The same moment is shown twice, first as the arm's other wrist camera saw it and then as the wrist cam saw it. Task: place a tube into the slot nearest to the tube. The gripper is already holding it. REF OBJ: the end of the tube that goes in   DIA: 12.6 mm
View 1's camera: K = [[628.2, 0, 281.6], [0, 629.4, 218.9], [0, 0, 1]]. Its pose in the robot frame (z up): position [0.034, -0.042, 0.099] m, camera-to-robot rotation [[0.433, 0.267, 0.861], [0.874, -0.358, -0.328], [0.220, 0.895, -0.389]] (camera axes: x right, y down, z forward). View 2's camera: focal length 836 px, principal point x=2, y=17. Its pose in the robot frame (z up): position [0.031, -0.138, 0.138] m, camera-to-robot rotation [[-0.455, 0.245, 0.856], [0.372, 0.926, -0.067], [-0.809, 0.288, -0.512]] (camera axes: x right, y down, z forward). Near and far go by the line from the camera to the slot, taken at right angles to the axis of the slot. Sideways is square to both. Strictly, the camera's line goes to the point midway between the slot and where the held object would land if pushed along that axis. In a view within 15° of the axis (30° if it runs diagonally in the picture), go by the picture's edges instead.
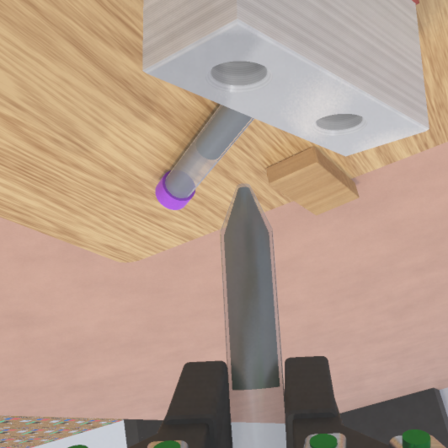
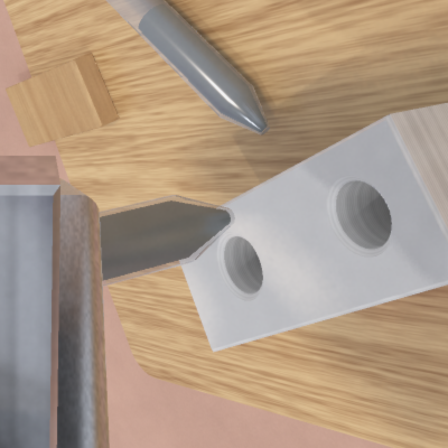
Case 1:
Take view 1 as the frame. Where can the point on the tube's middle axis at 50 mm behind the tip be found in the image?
x=256, y=401
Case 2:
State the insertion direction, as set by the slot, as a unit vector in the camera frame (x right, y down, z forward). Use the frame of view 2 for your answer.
[0.90, -0.09, 0.43]
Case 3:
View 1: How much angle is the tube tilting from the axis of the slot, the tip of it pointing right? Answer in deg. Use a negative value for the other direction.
-1.8
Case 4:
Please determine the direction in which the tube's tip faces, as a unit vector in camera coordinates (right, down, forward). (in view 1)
[-0.07, -0.97, 0.22]
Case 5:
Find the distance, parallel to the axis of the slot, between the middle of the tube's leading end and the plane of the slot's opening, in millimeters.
23.2 mm
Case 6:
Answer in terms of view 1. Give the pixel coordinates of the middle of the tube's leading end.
x=243, y=185
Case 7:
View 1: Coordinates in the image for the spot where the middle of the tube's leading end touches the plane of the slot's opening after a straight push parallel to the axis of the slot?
x=240, y=96
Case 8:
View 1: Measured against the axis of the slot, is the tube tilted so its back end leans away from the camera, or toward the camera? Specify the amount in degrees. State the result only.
Away, 1.8°
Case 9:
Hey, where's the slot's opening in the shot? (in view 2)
x=358, y=215
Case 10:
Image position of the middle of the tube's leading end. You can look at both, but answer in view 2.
x=229, y=216
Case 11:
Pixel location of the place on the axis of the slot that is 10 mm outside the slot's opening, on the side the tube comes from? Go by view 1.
x=240, y=117
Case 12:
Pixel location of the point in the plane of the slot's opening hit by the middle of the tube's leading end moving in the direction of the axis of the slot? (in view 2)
x=318, y=194
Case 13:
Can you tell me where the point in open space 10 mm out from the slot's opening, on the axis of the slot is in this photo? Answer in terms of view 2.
x=320, y=225
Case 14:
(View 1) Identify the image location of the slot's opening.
x=239, y=77
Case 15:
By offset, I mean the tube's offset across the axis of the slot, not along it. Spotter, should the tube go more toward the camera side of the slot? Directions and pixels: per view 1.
Yes
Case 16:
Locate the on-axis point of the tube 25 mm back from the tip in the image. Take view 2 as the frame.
x=117, y=244
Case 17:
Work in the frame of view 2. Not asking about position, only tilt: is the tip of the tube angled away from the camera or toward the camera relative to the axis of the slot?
Toward
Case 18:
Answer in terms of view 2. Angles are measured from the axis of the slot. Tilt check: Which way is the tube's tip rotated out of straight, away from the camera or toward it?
The tip is rotated 2.5° toward the camera.
